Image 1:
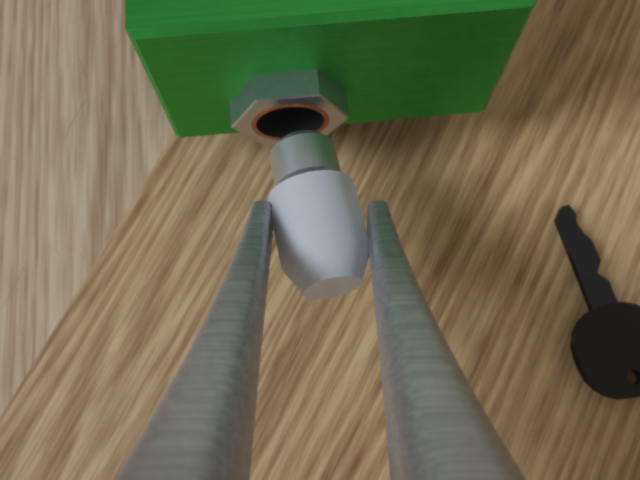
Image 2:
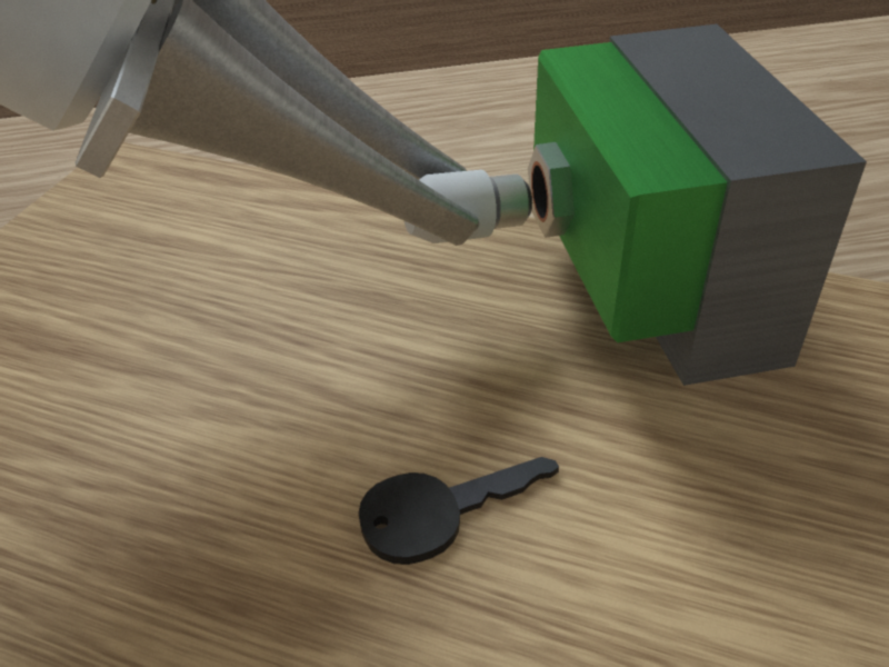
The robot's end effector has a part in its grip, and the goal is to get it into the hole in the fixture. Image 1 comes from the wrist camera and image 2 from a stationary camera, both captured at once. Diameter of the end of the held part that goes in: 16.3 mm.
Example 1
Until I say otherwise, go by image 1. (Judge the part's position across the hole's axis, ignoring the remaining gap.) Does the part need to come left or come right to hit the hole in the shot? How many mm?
Left, 1.9 mm

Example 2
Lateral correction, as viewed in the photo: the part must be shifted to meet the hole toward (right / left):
Left

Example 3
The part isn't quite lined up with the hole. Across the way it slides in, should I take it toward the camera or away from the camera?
toward

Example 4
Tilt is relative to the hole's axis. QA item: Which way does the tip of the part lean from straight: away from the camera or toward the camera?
The tip leans 6.5° away from the camera.

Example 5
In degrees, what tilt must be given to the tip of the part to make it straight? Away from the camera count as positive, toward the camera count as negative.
-6.5°

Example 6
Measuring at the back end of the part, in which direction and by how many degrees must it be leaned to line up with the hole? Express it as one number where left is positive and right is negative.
+6.5°

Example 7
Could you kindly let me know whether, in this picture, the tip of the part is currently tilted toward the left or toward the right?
The tip is tilted toward the left.
